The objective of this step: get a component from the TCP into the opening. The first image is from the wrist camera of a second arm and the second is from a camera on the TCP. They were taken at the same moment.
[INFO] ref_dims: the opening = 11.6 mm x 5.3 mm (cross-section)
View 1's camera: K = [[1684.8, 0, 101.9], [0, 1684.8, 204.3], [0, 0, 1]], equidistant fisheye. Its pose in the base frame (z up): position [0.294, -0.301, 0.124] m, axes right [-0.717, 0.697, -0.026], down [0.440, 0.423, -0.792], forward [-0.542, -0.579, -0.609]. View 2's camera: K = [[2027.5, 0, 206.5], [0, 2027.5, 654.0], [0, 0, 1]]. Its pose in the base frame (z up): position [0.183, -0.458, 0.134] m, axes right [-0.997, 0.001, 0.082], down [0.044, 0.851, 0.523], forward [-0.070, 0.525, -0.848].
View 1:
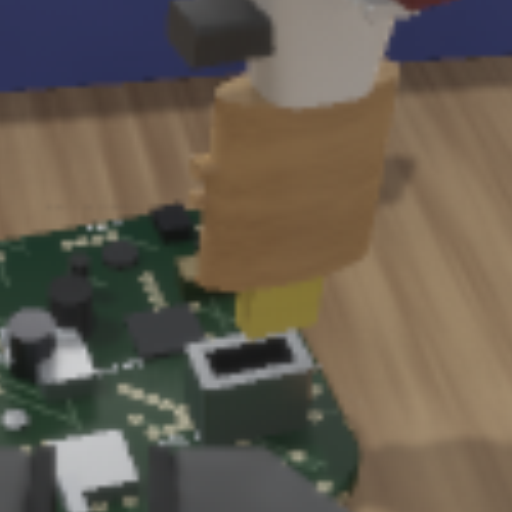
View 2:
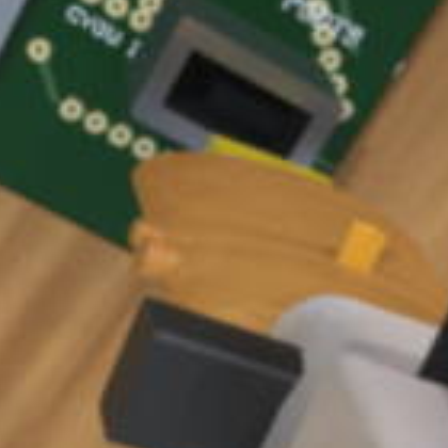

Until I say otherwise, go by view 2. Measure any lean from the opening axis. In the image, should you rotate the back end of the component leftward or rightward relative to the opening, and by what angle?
Leftward, 3°
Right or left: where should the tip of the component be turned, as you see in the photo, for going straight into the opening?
right
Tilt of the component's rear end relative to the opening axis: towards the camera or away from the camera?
away
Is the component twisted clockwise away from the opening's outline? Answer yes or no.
No
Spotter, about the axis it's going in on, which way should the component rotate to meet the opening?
Clockwise
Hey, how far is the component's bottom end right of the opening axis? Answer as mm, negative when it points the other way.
0.1
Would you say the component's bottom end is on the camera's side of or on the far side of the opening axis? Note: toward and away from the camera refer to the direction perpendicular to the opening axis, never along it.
far side
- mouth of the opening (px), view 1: (249, 356)
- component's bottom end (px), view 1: (275, 324)
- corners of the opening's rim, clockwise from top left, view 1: (202, 352), (283, 335), (296, 361), (214, 378)
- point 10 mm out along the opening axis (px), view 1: (252, 300)
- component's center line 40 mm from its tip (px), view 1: (312, 64)
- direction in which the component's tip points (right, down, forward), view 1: [-0.05, 0.80, 0.60]
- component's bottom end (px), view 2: (260, 175)
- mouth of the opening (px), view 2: (238, 110)
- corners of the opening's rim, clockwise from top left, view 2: (192, 47), (314, 115), (281, 171), (160, 105)
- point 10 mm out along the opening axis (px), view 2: (250, 148)
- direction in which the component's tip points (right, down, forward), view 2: [-0.15, -0.55, 0.82]
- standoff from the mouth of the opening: 7.1 mm
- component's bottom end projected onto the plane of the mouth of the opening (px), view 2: (251, 148)
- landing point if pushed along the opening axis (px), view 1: (272, 363)
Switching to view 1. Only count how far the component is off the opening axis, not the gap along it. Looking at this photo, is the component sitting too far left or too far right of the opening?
It's sitting too far right.
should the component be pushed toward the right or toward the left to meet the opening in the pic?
toward the left
